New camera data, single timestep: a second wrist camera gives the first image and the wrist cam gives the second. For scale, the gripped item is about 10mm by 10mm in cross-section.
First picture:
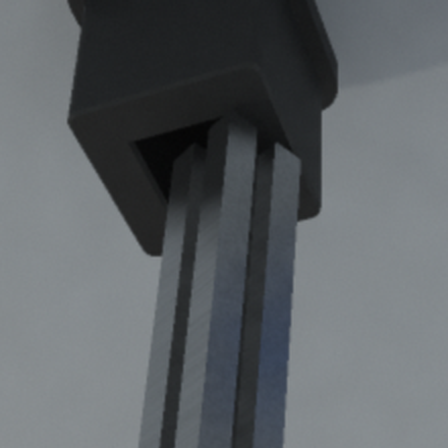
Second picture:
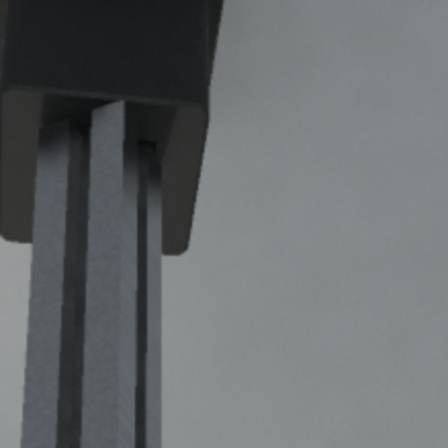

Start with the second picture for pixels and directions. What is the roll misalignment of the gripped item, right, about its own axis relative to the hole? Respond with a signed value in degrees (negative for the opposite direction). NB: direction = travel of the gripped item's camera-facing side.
-29
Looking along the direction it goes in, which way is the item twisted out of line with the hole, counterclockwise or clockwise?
It's twisted 29° counterclockwise out of line.
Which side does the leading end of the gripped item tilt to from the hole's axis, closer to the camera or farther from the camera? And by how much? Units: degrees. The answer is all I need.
2° closer
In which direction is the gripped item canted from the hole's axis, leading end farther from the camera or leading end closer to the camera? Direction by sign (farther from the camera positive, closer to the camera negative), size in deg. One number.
-2
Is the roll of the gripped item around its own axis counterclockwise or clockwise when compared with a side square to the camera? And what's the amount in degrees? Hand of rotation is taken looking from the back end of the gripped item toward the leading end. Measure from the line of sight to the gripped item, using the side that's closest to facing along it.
27° counterclockwise
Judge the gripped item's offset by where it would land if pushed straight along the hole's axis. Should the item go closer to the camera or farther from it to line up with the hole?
Farther
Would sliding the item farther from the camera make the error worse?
No
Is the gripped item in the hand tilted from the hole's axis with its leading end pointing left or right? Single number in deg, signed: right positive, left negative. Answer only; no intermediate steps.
0
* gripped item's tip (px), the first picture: (237, 160)
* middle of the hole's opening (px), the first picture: (198, 169)
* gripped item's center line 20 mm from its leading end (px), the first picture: (224, 297)
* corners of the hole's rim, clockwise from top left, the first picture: (133, 144), (225, 119), (260, 193), (172, 216)
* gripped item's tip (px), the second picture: (101, 147)
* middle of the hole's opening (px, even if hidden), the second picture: (99, 178)
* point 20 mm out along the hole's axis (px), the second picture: (94, 313)
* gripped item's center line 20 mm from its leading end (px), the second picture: (97, 288)
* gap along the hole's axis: 0 mm
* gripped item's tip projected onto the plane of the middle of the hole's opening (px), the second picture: (101, 145)
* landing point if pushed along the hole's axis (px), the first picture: (237, 158)
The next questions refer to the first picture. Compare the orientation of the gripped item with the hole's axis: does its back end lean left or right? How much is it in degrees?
2° left
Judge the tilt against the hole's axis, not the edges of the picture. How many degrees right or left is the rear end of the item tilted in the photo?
2° left.
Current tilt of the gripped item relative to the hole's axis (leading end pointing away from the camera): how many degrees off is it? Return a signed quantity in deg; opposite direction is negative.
-1
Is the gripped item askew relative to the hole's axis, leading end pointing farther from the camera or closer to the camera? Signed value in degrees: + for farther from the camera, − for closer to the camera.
-1
